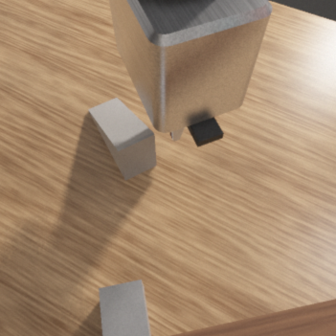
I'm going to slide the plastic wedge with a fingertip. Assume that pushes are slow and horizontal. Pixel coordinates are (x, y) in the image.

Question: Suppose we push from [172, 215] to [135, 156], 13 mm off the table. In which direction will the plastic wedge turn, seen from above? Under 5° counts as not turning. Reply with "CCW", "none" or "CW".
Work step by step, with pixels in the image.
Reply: In the image, it goes mostly up.
The center of mass is at [124, 137].
The push's line passes through the center of mass.
Pushing up, through the center of mass, slides it with almost no turn.
Answer: none
